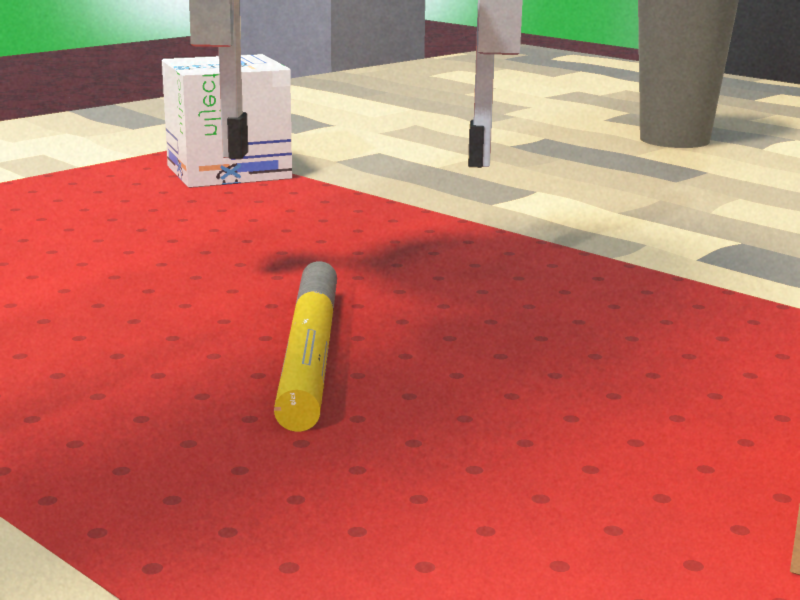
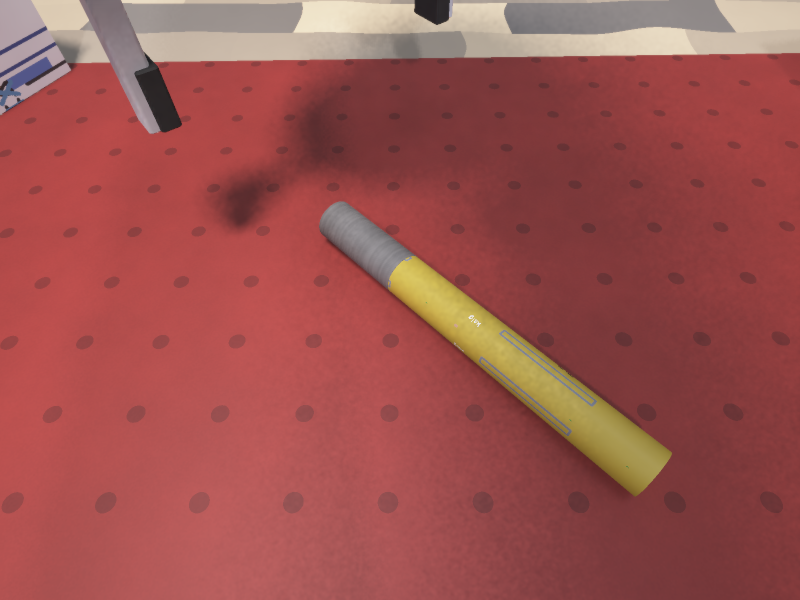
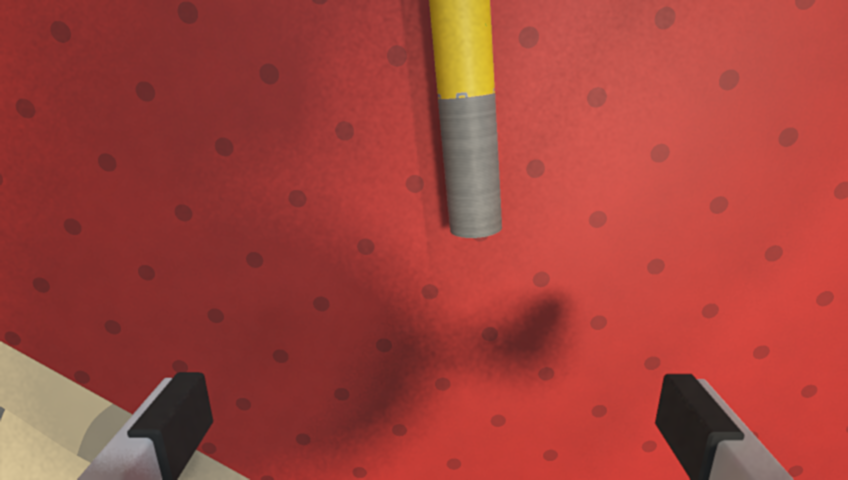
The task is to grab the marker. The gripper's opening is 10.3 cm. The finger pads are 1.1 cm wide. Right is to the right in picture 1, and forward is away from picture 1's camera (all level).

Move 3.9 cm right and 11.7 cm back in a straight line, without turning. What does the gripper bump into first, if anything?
Nothing
